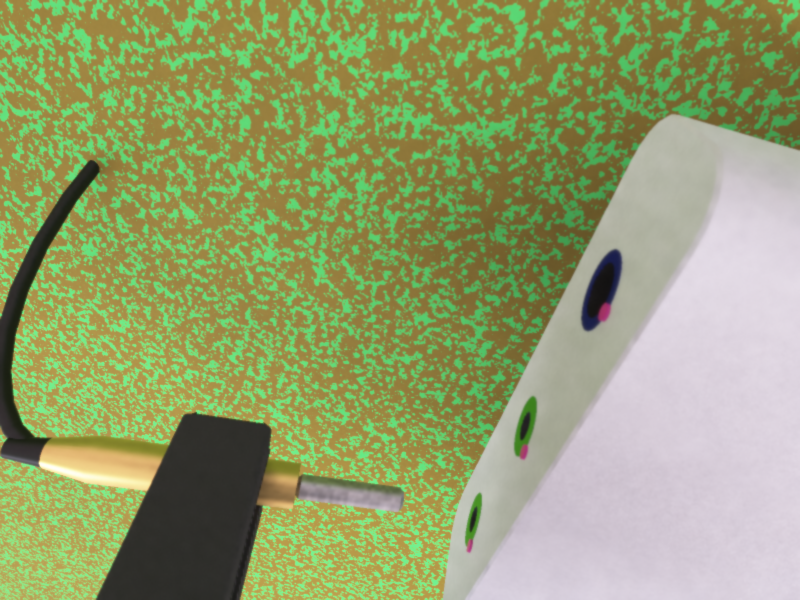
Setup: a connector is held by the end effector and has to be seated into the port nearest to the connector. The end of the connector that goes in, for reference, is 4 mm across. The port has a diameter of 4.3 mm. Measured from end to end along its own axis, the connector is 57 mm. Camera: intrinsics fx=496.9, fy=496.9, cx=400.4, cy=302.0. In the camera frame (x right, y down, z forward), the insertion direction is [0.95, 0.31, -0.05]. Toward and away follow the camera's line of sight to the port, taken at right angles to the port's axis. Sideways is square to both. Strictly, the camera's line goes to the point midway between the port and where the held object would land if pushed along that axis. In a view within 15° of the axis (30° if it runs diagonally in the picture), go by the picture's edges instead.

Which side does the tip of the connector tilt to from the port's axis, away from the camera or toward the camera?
Away

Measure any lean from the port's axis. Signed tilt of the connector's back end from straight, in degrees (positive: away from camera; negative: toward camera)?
-7°

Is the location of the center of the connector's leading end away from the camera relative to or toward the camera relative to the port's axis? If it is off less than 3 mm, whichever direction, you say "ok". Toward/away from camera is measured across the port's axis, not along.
ok

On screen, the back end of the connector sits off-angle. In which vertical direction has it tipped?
Down

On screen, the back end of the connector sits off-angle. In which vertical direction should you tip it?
Up
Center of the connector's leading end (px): [402, 500]
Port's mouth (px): [473, 519]
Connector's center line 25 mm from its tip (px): [254, 480]
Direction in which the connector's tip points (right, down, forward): [0.98, 0.18, 0.13]
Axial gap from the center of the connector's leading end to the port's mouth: 12.4 mm
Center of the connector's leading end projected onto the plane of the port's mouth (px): [471, 523]
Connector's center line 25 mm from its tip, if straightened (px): [265, 453]
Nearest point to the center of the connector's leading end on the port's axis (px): [403, 495]
